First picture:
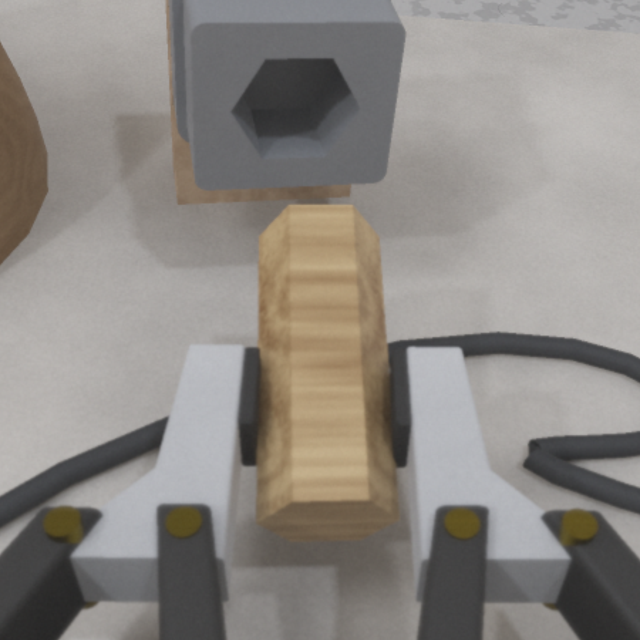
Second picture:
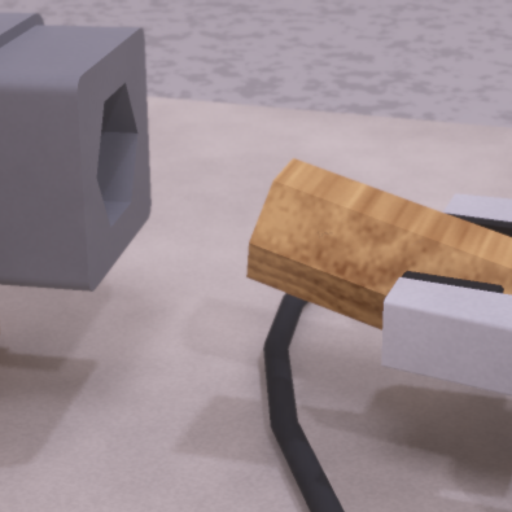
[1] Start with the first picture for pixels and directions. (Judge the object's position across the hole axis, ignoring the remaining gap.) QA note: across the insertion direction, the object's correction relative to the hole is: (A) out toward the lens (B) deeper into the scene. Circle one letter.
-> A
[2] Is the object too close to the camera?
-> No.
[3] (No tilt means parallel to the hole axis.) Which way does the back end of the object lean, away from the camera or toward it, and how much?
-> Away from the camera, 13 degrees.
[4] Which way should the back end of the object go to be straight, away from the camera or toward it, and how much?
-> Toward the camera, 13 degrees.
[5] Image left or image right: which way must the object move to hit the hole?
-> Image right
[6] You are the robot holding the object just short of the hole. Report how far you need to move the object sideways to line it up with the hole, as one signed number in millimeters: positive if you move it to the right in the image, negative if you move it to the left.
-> +2.3 mm
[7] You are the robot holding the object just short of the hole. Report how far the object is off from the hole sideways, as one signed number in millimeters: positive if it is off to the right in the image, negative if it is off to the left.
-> -2.3 mm
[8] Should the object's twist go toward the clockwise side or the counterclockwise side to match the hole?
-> clockwise
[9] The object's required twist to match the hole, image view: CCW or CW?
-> CW
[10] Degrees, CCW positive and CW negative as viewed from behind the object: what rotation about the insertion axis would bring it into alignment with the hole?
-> -4°
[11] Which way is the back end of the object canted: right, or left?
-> It's canted left.
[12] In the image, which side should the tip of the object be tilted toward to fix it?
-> Left
